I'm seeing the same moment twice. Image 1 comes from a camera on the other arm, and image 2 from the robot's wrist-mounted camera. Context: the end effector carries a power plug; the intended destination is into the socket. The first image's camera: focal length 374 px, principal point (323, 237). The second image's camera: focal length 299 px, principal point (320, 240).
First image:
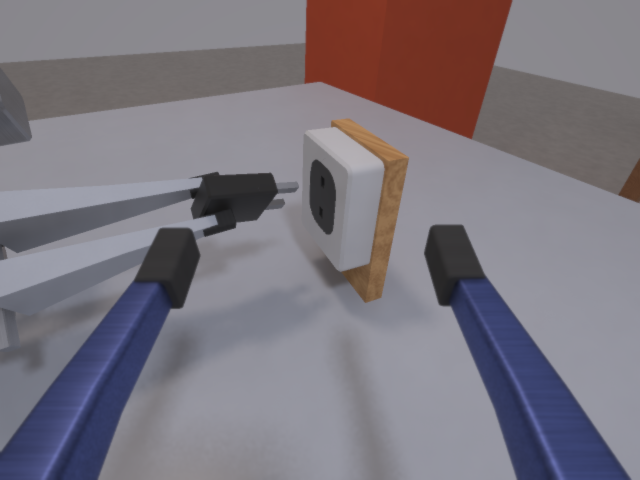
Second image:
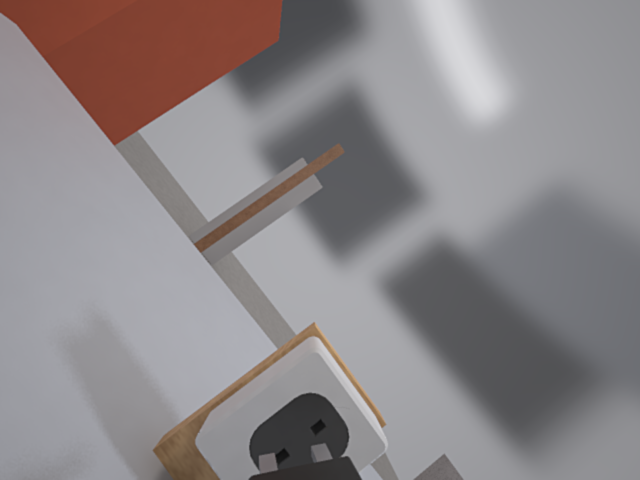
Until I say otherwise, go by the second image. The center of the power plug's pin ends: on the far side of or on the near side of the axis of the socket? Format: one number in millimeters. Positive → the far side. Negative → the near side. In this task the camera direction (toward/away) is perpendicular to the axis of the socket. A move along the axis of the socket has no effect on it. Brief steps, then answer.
The second image: leading end at (292, 453), socket at (299, 442)
The first image: leading end at (289, 195), socket at (321, 197)
Let g be the gap along the axis, d the offset away from the second image's camera, and s the offset to the right in the second image
s ≈ -3.0 mm
In the second image it looks 3.9 mm out along the axis: 0.52 g + 0.86 d + 0.01 s = 3.9
In the first image it looks 19.6 mm out along the axis: 0.92 g - 0.14 d - 0.37 s = 19.6
Solving: g = 19.0 mm, d = -6.9 mm
Final answer: -6.9
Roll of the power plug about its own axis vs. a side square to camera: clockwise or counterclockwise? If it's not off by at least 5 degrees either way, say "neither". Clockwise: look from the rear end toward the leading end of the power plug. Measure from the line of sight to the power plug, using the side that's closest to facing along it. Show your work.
Across its leading end, its midline runs from (258, 460) to (325, 447)
Square to the camera, that would run from (260, 469) to (323, 438)
So it's rolled about 15° clockwise
Final answer: clockwise
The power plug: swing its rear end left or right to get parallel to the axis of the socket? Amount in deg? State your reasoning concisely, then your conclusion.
Leading end at (292, 453)
10 mm back along its center line: (297, 469)
If it were straight, that would be at (292, 470)
The difference has a component of 5.0 px right
At about 2.57 px/mm, that's 5.0 / 2.57 = 1.9 mm
Its rear end leans asin(1.9 / 10) = 11° that way, so its leading end points left
Final answer: left, 11 degrees
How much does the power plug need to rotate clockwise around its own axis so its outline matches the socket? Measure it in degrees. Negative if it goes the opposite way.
-35
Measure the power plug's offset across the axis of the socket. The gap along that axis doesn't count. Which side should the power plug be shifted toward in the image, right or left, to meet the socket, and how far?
Right, 3.0 mm
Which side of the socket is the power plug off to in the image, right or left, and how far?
Left, 3.0 mm
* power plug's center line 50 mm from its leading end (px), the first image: (211, 202)
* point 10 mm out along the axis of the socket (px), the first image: (307, 200)
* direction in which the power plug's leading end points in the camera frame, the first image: [0.83, -0.14, 0.55]
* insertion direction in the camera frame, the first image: [0.90, -0.22, 0.38]
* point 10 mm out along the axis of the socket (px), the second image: (299, 455)
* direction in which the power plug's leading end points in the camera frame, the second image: [-0.26, 0.06, 0.96]
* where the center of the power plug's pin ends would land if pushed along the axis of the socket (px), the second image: (293, 427)
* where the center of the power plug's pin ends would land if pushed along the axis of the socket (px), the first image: (316, 190)
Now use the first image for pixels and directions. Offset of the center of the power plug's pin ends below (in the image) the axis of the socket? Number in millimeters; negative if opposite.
-5.3
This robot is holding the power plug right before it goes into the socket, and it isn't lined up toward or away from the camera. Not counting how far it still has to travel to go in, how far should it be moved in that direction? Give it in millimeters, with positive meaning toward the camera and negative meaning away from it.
+5.3 mm
